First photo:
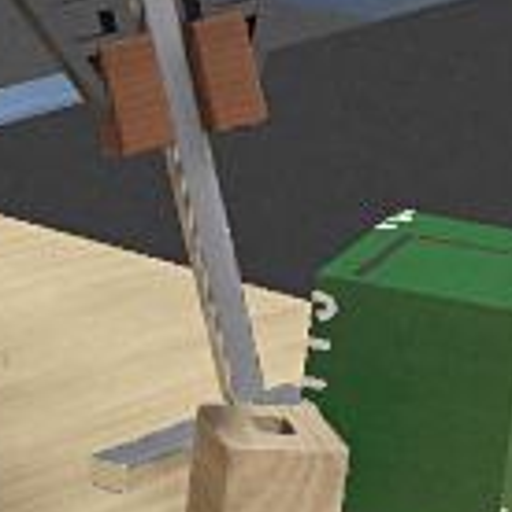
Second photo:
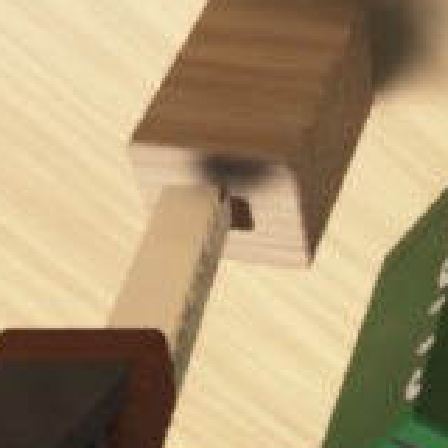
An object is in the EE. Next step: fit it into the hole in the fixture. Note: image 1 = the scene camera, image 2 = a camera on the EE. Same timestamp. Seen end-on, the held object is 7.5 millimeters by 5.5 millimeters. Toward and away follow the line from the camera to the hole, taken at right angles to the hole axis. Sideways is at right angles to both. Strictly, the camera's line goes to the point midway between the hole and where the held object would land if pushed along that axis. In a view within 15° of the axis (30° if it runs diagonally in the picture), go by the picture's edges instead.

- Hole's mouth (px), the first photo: (272, 425)
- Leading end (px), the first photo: (245, 400)
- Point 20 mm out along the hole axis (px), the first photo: (288, 294)
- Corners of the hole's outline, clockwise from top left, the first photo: (246, 416), (285, 417), (298, 434), (259, 433)
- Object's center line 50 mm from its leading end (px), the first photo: (168, 67)
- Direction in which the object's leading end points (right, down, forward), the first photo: [0.24, 0.96, 0.11]
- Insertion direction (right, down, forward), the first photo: [-0.06, 0.95, 0.30]
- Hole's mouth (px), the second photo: (220, 211)
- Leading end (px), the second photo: (197, 205)
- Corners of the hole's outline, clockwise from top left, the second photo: (184, 189), (248, 197), (256, 232), (193, 223)
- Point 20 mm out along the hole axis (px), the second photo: (159, 342)
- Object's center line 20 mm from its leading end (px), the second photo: (162, 303)
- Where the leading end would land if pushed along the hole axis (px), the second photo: (208, 181)
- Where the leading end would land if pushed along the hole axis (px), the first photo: (242, 425)
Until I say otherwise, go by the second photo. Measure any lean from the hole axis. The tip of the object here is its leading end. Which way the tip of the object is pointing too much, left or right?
It points too much to the left.
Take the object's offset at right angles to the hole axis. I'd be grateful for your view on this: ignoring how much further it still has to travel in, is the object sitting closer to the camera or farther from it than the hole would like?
closer
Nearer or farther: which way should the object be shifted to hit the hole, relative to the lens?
Farther
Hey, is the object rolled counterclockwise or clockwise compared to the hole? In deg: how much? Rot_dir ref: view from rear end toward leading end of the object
0 degrees
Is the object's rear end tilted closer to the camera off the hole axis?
Yes
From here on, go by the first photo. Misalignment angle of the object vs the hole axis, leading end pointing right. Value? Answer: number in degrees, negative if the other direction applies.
19
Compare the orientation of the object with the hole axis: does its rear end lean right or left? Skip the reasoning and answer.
Left
